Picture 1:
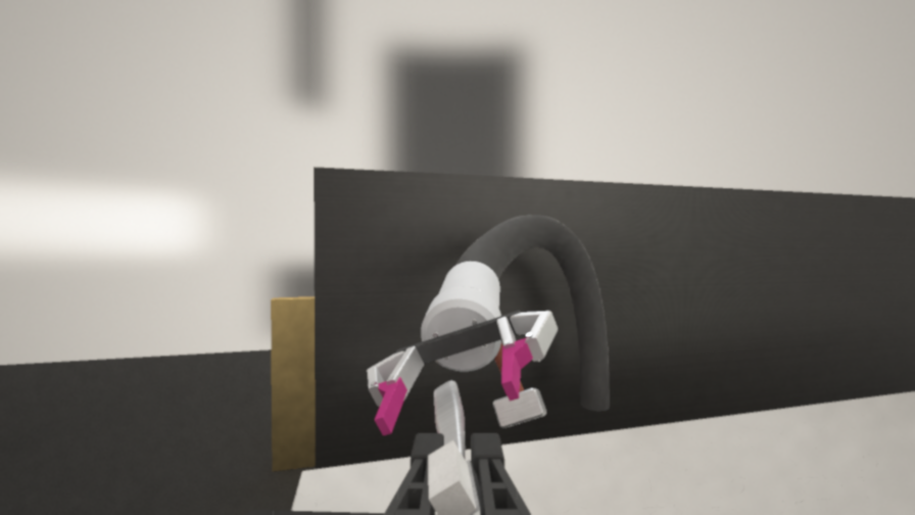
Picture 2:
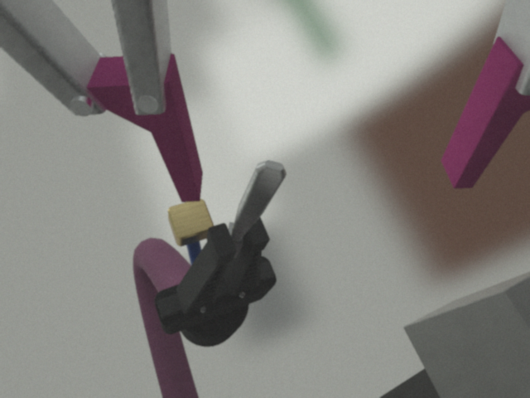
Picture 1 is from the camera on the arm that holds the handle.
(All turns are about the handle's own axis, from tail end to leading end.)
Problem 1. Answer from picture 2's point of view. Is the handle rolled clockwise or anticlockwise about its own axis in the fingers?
clockwise
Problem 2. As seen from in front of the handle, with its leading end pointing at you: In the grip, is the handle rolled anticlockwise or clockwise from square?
clockwise
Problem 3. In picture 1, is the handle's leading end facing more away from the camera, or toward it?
away
